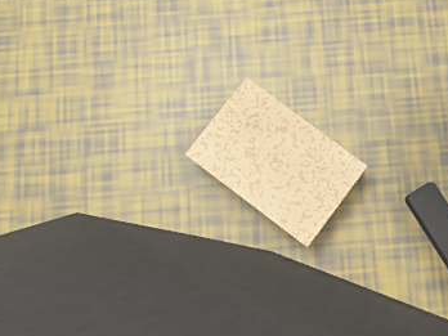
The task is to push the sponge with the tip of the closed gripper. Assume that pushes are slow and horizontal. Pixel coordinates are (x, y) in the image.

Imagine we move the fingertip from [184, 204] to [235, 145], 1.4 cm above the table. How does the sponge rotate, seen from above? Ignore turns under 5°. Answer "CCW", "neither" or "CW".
CW
